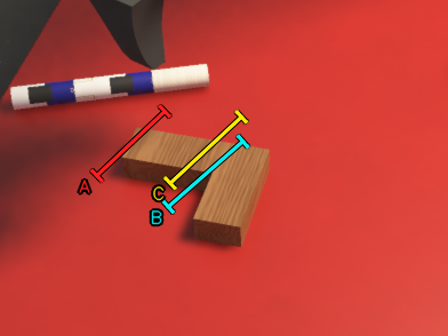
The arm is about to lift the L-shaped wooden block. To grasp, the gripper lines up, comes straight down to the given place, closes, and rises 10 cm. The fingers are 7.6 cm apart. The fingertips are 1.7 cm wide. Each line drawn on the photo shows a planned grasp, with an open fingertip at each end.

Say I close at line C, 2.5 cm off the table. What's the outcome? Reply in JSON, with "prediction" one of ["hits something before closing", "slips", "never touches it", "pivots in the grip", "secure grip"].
{"prediction": "never touches it"}
